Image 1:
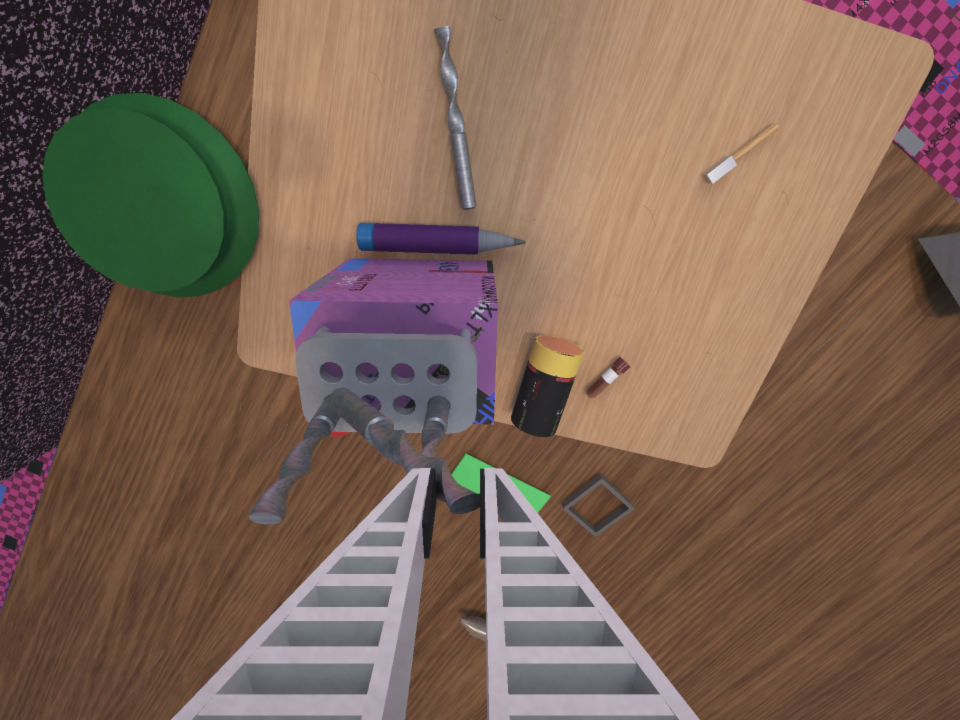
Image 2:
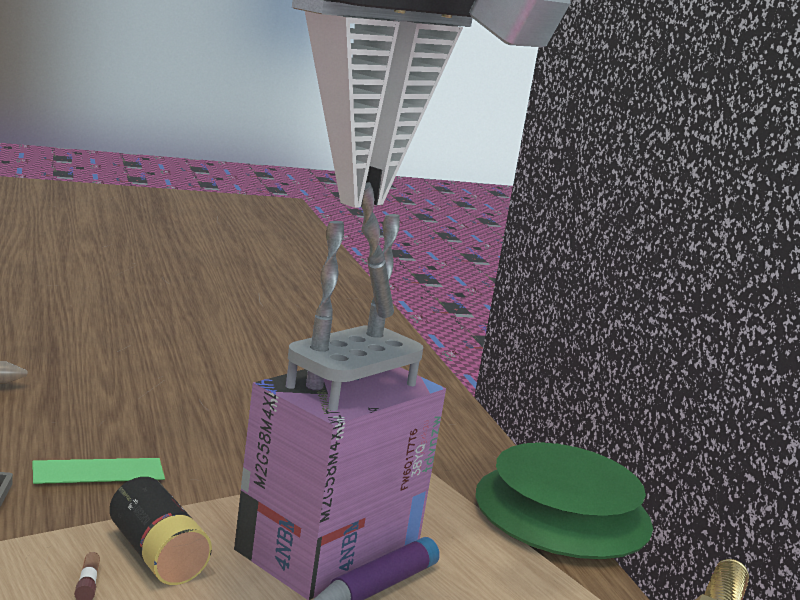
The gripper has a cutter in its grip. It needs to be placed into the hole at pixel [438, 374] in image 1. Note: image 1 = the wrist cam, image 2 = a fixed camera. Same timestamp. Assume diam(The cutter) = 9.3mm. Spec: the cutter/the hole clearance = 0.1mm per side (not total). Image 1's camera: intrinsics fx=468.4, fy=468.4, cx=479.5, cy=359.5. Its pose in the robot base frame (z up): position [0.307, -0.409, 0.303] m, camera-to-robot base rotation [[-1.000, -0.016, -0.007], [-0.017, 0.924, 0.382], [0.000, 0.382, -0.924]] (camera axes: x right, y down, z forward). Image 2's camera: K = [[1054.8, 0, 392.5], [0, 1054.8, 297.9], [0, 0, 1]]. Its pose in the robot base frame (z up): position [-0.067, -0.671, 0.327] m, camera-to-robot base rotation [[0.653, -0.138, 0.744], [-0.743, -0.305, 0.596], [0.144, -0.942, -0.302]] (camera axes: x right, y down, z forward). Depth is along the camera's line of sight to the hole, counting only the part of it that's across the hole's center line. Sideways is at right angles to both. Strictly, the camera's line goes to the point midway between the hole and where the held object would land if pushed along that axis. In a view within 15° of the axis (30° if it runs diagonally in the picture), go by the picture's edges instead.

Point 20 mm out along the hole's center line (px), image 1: [433, 396]
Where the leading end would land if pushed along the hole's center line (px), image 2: [380, 344]
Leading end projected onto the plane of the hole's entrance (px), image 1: [352, 378]
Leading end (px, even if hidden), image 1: [340, 398]
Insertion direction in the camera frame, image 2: [-0.14, 0.94, 0.30]

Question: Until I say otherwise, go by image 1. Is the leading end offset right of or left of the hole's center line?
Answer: Left

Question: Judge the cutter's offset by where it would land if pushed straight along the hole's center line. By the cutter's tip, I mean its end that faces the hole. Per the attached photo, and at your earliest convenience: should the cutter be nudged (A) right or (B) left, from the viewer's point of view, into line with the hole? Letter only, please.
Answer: A
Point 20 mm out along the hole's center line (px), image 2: [344, 321]

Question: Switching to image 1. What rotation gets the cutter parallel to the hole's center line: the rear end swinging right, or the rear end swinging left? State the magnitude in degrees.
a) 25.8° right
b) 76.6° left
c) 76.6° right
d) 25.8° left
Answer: d

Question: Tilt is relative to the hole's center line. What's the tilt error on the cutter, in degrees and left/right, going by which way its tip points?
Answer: 25.8° left
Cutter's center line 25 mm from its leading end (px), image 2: [380, 282]

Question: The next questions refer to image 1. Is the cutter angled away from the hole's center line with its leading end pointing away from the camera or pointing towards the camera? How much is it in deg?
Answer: 23.4° away

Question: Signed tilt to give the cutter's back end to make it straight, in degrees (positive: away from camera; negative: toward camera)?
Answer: +23.4°
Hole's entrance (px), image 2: [339, 357]

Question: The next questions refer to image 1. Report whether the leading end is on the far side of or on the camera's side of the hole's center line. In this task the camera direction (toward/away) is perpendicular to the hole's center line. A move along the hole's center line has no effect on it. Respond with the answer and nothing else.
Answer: Far side

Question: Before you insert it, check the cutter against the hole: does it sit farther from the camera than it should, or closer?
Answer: Farther
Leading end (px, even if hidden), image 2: [385, 312]
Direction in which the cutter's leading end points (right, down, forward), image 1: [-0.54, -0.17, 0.82]
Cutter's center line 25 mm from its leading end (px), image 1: [362, 417]
